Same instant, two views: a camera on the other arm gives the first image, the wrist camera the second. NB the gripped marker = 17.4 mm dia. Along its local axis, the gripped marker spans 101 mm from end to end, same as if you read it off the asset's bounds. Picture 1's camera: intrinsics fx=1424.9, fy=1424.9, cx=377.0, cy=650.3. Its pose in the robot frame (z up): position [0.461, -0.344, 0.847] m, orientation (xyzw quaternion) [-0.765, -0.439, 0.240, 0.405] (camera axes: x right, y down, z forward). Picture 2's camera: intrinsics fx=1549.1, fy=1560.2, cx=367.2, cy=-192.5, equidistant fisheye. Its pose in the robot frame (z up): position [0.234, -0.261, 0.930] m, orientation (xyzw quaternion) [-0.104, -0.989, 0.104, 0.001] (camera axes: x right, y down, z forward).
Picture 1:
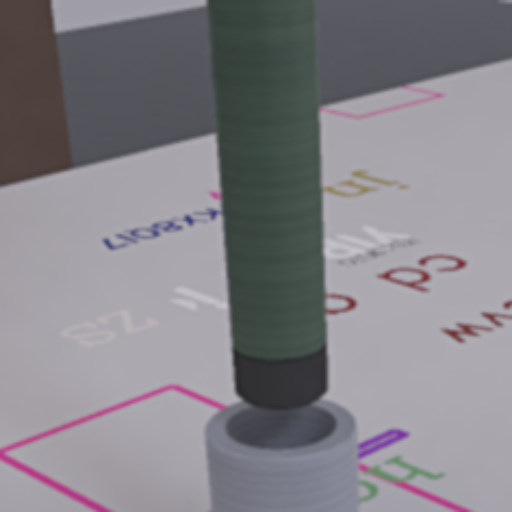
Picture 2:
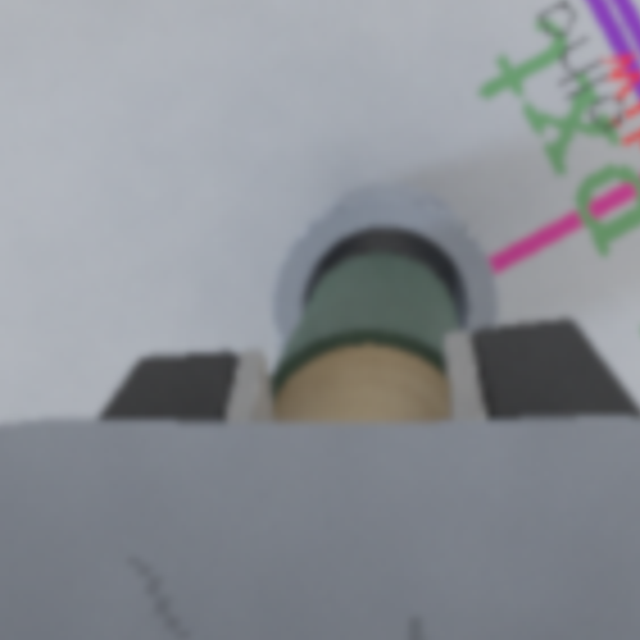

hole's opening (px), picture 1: (281,425)
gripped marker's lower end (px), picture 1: (282,392)
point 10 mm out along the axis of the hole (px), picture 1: (278,374)
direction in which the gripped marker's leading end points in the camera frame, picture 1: [0.01, 0.83, 0.56]
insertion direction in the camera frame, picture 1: [0.01, 0.83, 0.56]
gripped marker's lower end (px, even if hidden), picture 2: (382,318)
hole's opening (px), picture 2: (385,308)
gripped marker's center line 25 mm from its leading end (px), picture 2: (379,346)
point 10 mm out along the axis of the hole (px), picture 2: (384,318)
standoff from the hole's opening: 7 mm
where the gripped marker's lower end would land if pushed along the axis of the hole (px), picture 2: (382,312)
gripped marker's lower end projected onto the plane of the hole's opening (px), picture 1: (283,425)
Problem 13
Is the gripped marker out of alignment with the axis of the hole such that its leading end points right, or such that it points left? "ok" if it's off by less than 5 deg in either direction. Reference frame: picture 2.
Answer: ok
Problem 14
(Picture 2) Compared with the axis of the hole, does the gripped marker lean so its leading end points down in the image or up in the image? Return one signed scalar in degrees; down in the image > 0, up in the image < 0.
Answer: 0.0
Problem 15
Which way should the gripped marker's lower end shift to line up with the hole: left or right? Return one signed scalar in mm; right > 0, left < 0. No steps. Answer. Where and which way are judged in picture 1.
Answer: -1
